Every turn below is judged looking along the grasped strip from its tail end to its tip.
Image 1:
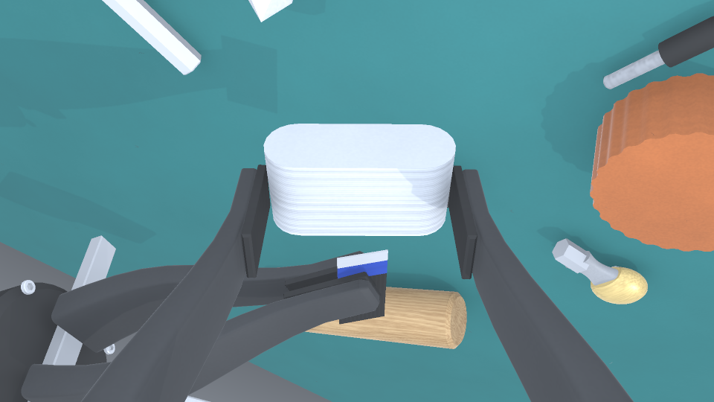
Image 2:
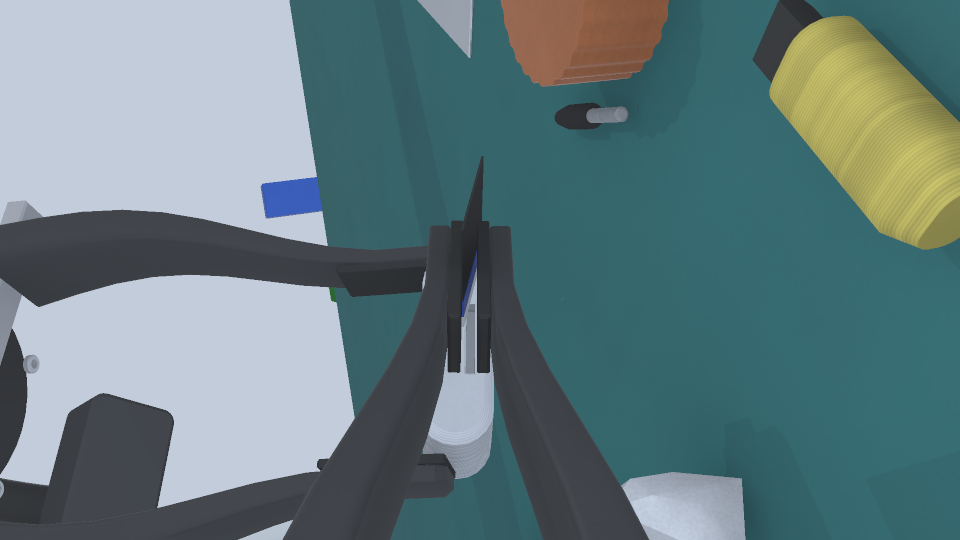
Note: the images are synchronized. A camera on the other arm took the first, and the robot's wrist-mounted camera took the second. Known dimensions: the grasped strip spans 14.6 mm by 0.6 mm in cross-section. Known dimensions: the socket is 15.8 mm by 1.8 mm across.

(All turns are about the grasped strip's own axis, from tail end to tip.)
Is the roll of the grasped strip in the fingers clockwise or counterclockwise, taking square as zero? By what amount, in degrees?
Clockwise, 12°
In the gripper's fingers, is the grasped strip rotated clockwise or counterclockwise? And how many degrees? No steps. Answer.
Clockwise, 12°
